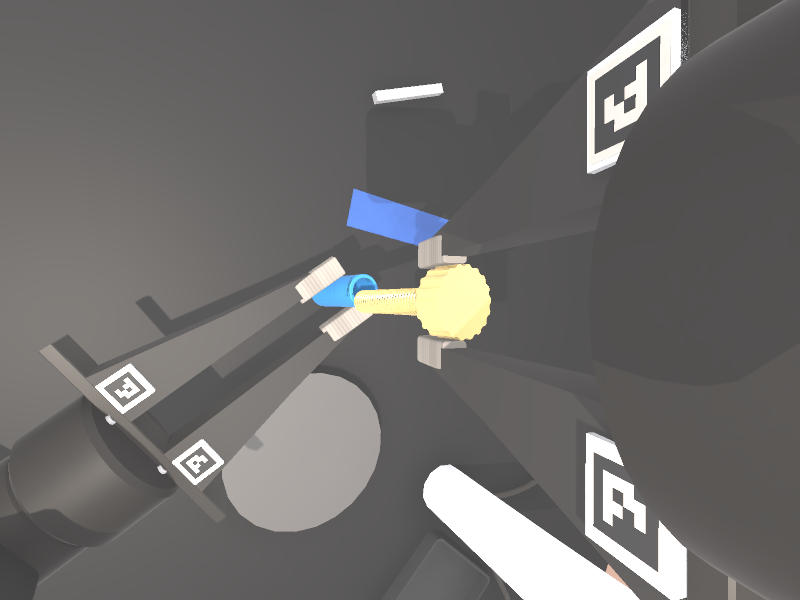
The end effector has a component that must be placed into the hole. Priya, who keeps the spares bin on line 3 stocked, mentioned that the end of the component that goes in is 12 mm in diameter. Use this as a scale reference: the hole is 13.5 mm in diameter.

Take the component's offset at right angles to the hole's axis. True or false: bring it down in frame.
False
